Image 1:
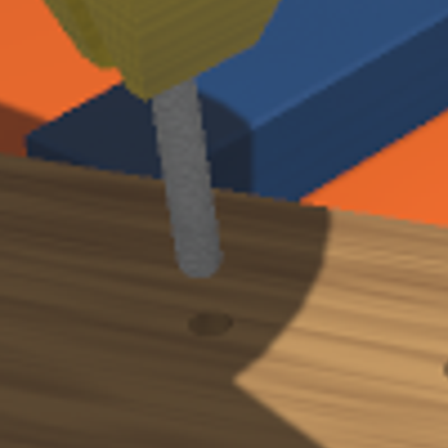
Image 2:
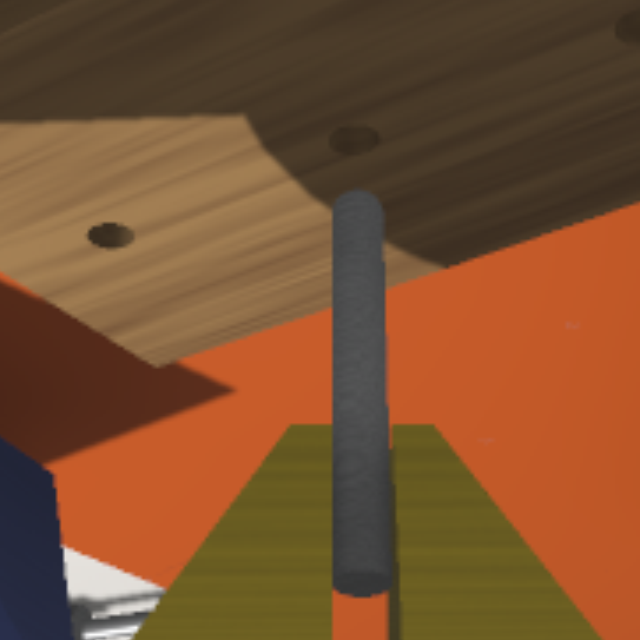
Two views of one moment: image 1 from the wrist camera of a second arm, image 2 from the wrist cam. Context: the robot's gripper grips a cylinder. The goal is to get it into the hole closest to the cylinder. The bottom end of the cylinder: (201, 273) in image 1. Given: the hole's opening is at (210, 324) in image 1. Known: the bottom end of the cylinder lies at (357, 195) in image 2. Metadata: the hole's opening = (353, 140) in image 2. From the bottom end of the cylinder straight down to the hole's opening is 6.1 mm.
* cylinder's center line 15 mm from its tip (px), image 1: (182, 146)
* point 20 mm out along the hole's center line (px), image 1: (196, 144)
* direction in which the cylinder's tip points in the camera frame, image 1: [0.08, 0.71, 0.70]
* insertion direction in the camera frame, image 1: [0.03, 0.78, 0.63]
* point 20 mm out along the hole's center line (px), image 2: (367, 347)
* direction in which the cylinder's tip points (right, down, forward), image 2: [0.01, -0.79, 0.61]
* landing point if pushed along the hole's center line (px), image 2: (353, 136)
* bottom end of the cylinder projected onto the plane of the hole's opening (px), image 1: (206, 326)
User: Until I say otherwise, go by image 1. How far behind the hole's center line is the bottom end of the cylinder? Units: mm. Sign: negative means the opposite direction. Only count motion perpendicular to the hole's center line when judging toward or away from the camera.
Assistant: -0.4
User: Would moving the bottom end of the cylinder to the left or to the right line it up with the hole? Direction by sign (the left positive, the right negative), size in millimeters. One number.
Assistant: -0.5
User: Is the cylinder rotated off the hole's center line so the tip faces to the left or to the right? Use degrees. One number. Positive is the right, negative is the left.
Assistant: +3.3
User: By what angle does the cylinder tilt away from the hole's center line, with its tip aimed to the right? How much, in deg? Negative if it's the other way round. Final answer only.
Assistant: +3.3
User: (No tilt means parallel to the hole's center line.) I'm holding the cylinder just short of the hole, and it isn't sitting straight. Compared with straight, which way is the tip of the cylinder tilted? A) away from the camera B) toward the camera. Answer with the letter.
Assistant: A
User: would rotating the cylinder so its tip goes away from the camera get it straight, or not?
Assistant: no
